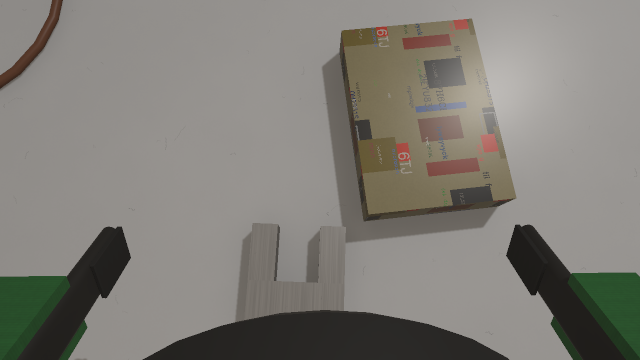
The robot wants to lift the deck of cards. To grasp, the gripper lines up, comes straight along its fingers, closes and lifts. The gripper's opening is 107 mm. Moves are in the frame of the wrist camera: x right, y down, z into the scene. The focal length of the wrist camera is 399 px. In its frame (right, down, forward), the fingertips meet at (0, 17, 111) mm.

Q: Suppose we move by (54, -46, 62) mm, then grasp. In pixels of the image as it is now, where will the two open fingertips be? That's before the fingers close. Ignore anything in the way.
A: (320, 112) and (565, 112)

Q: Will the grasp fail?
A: Yes.
